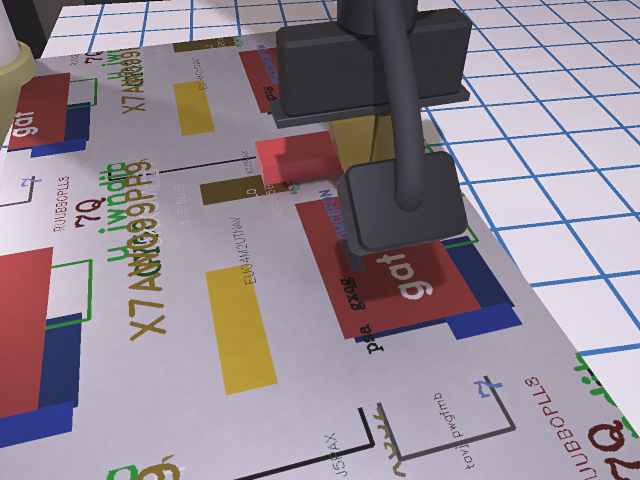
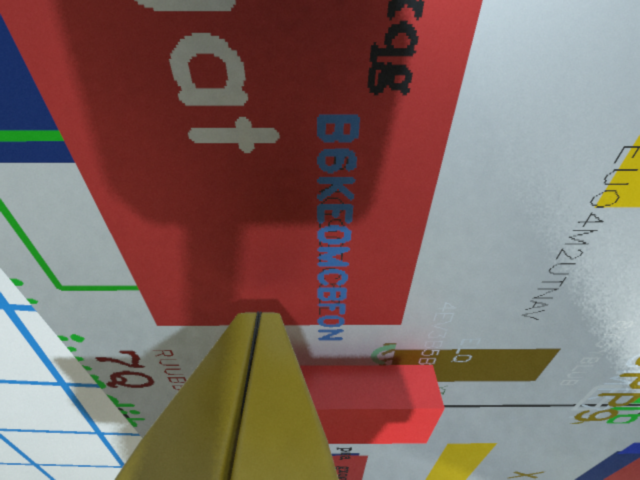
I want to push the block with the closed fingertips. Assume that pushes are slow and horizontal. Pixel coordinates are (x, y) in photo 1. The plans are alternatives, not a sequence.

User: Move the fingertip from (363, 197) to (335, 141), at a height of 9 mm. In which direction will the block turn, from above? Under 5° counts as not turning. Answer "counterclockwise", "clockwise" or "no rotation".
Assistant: counterclockwise

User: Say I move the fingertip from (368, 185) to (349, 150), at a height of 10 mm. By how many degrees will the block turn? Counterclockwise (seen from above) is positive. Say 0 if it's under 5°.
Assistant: 18

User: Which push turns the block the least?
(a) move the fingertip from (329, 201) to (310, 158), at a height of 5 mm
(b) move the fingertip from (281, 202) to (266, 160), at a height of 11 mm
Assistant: (a)

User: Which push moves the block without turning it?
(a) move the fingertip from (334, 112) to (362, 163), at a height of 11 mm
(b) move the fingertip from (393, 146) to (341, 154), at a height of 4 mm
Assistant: (b)
